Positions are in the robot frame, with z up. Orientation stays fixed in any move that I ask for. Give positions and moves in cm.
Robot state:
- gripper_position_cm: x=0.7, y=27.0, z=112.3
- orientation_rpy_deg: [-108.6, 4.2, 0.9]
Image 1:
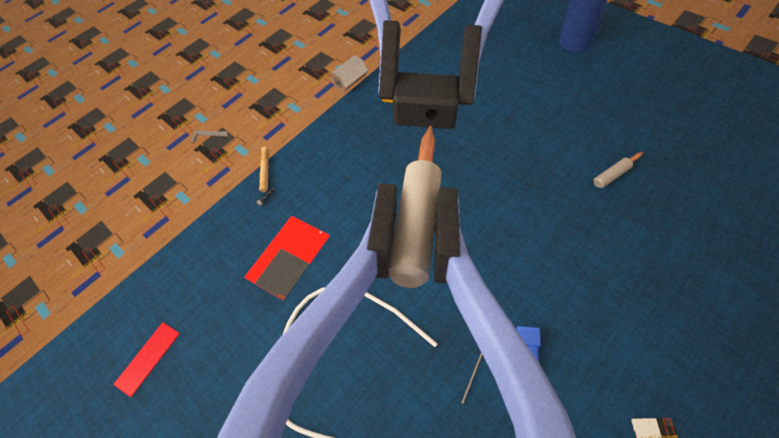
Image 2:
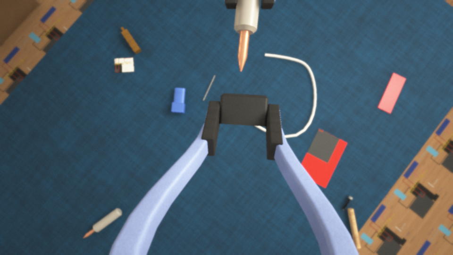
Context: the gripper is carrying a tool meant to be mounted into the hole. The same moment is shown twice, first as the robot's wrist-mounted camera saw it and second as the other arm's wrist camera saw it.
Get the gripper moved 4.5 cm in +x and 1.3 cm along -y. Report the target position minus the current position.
x=4.5, y=-1.3, z=0.0
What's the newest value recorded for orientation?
[-108.6, 4.2, 0.9]
